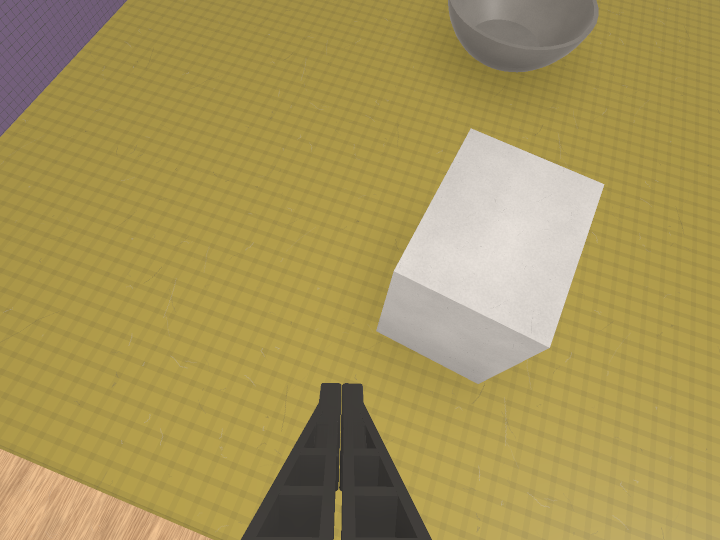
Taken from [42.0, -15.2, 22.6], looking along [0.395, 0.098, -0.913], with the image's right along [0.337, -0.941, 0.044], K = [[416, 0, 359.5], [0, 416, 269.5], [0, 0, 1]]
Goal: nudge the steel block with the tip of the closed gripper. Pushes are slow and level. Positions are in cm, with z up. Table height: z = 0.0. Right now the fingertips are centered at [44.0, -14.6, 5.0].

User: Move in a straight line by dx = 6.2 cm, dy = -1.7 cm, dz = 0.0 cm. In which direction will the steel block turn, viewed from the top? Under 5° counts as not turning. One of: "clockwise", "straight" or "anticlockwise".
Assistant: clockwise
